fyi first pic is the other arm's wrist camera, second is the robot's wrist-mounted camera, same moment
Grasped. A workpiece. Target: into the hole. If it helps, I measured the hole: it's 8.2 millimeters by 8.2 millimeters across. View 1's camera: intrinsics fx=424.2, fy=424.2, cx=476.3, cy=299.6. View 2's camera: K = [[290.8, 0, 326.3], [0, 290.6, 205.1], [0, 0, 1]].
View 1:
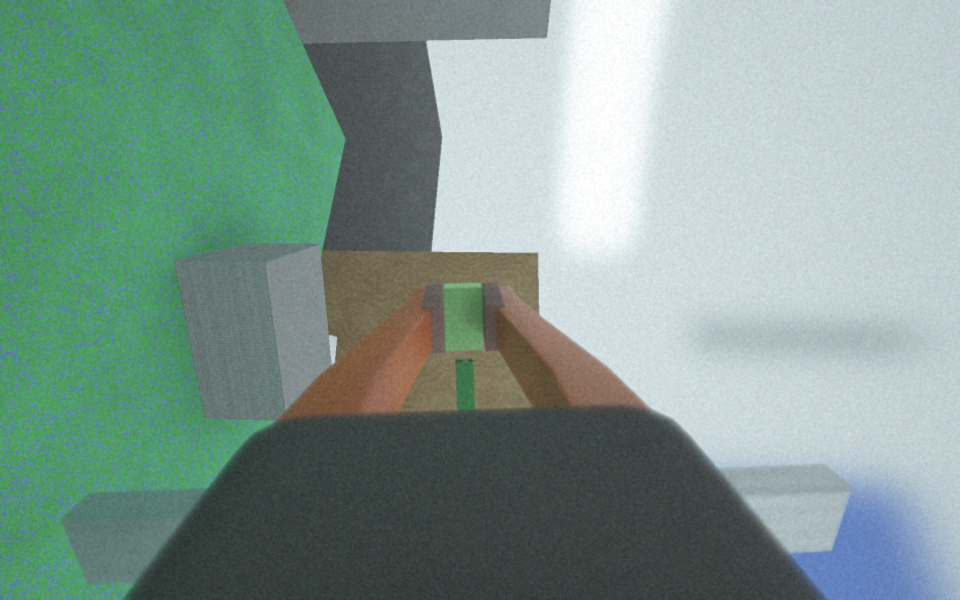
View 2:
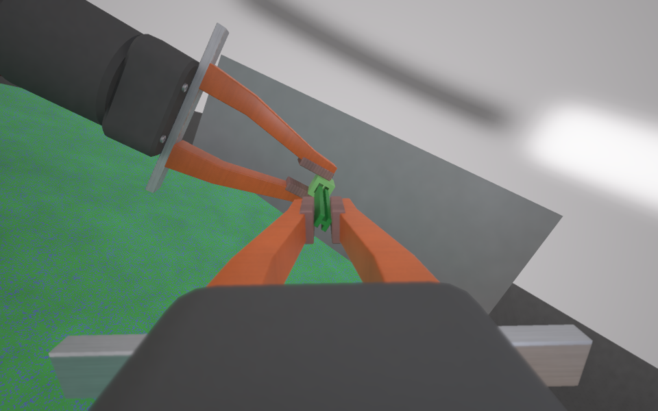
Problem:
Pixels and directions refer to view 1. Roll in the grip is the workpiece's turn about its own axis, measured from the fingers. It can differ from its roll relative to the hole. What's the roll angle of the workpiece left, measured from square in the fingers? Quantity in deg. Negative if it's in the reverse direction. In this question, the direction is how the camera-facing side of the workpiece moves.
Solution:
-31
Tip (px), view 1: (464, 360)
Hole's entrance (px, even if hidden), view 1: (464, 345)
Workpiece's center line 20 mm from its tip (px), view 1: (465, 408)
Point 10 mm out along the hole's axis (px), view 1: (464, 369)
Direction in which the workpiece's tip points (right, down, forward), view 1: [-0.02, -0.99, -0.16]
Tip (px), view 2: (321, 192)
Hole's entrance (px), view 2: (321, 190)
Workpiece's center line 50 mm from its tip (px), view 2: (322, 215)
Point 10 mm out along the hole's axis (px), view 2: (321, 193)
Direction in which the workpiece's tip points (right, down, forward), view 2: [-0.03, -0.29, 0.96]
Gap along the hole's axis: 0.63 cm
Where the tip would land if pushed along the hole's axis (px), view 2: (321, 190)
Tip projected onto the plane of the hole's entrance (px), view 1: (464, 345)
